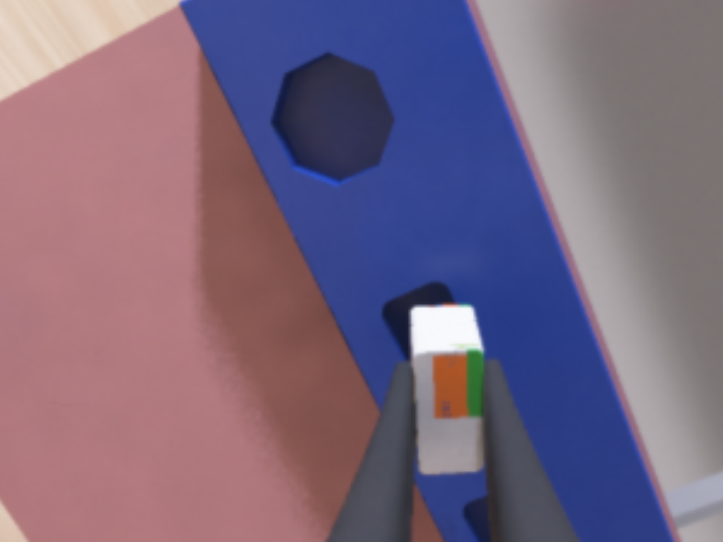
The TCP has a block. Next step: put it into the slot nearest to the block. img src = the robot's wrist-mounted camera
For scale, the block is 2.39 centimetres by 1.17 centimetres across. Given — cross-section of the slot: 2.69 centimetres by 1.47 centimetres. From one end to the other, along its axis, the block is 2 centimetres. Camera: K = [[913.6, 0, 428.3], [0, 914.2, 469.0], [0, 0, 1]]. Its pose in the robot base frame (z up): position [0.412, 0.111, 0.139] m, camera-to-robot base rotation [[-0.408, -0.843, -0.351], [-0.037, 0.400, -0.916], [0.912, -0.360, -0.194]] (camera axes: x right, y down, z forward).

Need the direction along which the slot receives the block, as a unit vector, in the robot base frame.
[0.00, -1.00, 0.00]
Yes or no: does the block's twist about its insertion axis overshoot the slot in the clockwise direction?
Yes
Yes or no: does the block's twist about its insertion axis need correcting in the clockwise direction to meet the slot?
No
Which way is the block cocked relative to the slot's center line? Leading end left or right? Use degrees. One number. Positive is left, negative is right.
+5
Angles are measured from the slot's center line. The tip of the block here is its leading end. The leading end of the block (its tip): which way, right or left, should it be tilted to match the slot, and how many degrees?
Right, 5°
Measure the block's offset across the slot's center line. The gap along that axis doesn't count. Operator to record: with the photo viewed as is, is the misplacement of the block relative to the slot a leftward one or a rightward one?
Rightward
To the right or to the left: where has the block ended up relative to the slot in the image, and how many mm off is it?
To the right, 1.3 mm
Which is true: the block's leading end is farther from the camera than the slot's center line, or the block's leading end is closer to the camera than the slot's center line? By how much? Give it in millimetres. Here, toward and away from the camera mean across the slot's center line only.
Closer, 0.7 mm
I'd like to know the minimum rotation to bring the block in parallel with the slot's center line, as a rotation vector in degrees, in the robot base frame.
[-1, 0, -8]
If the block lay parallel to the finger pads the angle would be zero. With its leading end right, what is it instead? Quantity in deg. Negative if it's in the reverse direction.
-3
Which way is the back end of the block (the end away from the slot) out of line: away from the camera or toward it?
Away from the camera
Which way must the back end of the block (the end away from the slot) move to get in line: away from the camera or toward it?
Toward it
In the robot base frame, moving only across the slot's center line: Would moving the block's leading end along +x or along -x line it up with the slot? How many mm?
0.0 mm
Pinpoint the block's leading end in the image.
(443, 365)
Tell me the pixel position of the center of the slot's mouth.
(437, 351)
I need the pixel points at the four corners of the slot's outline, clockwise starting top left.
(376, 305), (443, 276), (496, 395), (431, 422)
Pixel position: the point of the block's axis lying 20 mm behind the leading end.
(449, 412)
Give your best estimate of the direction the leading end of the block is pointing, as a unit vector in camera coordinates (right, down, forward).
[-0.04, -0.50, 0.86]
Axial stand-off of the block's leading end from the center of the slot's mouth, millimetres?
11.5 mm
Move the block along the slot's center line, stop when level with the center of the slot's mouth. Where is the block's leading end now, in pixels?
(444, 348)
